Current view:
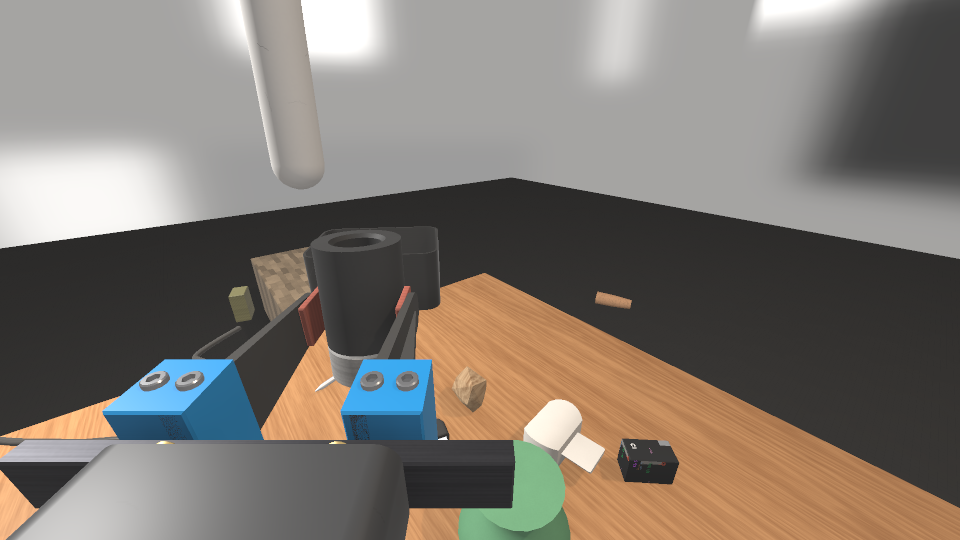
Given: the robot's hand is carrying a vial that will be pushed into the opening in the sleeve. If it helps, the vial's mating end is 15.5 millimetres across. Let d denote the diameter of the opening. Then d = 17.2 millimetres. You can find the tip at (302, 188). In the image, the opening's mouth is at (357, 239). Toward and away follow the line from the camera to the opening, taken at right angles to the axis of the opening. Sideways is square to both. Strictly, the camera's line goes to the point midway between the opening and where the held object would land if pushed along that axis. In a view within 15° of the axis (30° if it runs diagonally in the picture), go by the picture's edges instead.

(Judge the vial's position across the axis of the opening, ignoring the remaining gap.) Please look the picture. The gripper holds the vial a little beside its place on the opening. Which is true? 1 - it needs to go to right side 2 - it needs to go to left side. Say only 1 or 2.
1
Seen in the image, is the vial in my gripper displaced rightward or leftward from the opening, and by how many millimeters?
Leftward, 15.2 mm
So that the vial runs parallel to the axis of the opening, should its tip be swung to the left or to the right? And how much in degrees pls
0°
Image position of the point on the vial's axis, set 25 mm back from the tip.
(288, 105)
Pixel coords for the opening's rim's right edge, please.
(381, 237)
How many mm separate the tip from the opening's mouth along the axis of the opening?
19.2 mm
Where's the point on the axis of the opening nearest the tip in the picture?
(350, 186)
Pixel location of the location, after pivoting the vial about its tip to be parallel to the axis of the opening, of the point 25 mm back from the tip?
(288, 105)
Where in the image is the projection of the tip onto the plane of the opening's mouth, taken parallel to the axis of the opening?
(312, 244)
